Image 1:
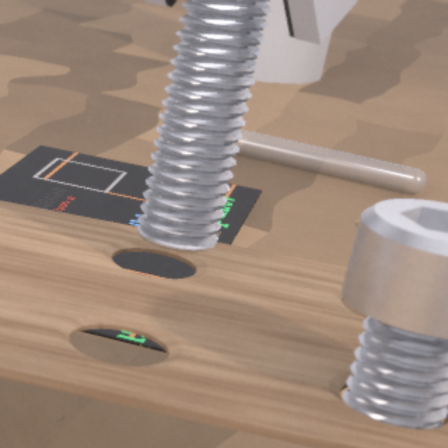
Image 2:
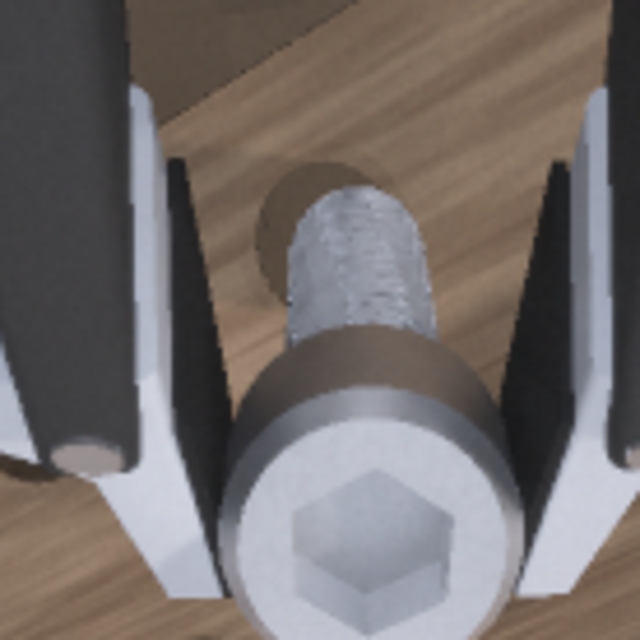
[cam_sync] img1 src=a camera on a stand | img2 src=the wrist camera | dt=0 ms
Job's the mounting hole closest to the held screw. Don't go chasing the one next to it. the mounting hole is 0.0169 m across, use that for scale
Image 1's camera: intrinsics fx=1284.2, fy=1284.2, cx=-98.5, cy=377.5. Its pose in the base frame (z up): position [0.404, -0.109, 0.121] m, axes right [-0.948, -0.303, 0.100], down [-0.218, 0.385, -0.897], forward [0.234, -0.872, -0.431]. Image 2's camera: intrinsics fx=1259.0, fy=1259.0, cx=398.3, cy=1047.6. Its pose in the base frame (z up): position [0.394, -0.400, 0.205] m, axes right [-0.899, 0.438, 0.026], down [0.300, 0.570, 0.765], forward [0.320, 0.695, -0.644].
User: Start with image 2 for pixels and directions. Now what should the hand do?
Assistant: Move the held screw 4 mm to the left. Then guide it straight in.
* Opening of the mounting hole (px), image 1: x=154, y=259
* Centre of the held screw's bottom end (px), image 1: x=175, y=238
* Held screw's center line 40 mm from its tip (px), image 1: x=221, y=30
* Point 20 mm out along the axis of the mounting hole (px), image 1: x=174, y=161
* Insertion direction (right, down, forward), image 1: [-0.10, 0.90, 0.43]
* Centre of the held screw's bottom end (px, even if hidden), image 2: x=357, y=262
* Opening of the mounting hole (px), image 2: x=327, y=248
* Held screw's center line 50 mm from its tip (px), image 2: x=367, y=460
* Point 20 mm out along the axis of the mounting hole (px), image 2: x=325, y=314
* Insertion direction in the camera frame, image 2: [-0.03, -0.76, 0.64]
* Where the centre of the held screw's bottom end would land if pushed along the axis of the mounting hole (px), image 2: x=357, y=246
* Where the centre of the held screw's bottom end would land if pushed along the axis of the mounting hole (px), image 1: x=170, y=264
